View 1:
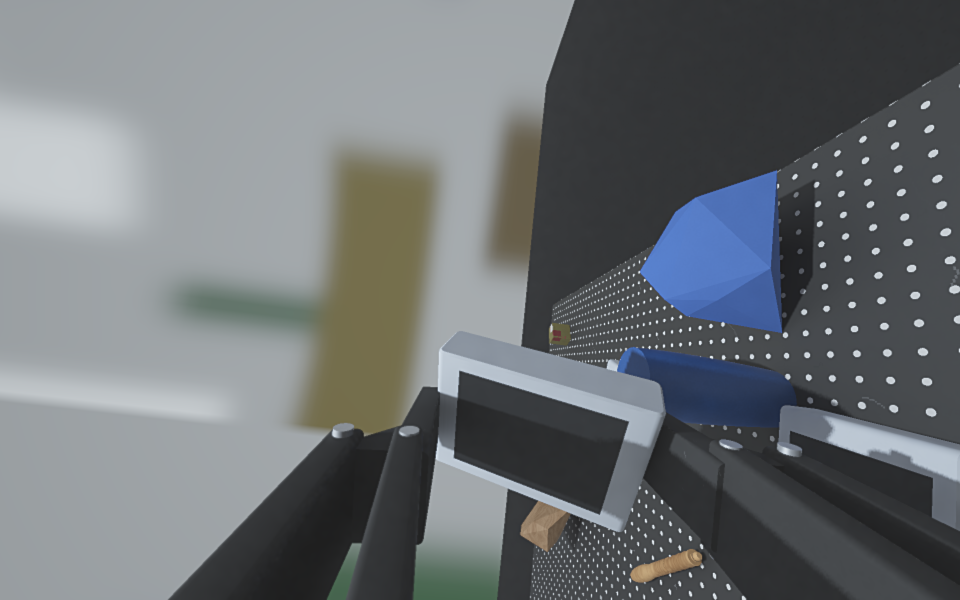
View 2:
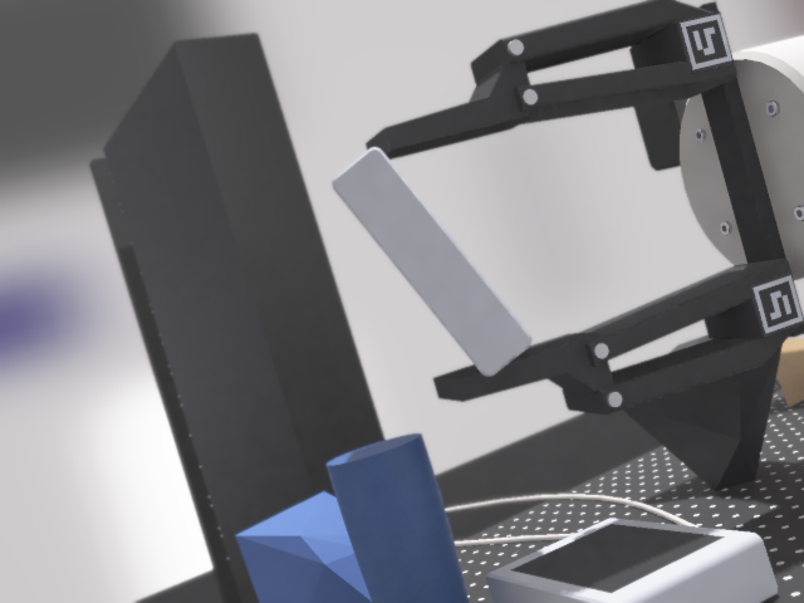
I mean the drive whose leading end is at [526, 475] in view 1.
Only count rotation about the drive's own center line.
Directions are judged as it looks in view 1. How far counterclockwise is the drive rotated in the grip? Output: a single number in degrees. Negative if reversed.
-23
